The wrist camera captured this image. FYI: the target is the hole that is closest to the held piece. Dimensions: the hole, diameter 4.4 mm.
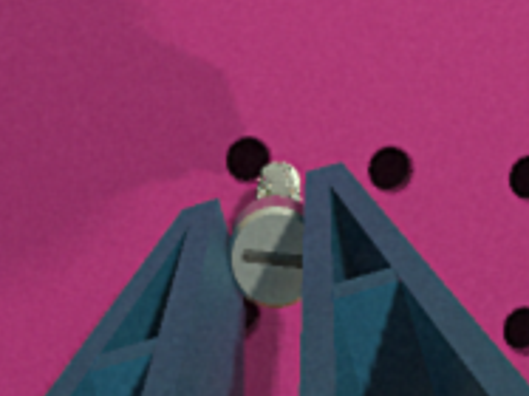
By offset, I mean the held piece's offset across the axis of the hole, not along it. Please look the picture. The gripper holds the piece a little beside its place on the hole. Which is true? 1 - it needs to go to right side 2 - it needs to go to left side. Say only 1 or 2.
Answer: 2
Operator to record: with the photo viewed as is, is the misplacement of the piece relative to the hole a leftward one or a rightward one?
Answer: Rightward
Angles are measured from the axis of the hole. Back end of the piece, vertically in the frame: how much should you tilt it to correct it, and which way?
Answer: 6°, up
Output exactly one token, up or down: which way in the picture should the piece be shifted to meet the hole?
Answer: up
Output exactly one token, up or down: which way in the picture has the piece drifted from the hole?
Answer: down
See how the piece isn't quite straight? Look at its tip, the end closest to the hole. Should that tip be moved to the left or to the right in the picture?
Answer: Left
